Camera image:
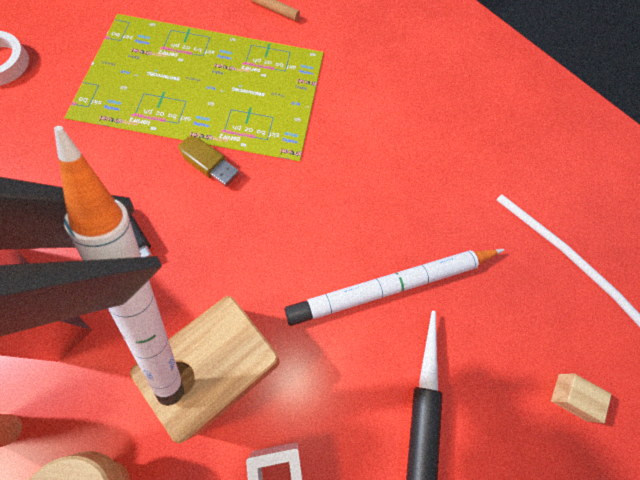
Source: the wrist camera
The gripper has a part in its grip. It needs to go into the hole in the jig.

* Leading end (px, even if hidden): (170, 392)
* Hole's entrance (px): (176, 378)
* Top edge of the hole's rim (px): (179, 361)
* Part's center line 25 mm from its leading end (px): (161, 371)
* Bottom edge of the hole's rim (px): (174, 396)
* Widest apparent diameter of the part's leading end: 24 px
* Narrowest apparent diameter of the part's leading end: 20 px
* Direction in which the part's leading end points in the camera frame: [-0.18, 0.61, 0.77]
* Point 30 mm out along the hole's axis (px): (153, 377)
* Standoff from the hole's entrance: 3 mm
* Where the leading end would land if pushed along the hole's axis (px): (172, 392)

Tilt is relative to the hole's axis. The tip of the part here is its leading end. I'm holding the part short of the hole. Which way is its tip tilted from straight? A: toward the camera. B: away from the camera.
B

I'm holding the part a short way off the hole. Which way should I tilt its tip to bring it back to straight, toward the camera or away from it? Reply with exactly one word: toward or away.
toward

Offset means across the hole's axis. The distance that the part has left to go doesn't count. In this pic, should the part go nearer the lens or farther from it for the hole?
Nearer

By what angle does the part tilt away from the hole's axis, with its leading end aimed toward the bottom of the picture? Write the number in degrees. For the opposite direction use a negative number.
17

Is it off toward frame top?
No

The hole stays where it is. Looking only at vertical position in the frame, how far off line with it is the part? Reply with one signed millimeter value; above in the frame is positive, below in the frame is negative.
-5 mm
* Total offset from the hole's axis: 5 mm
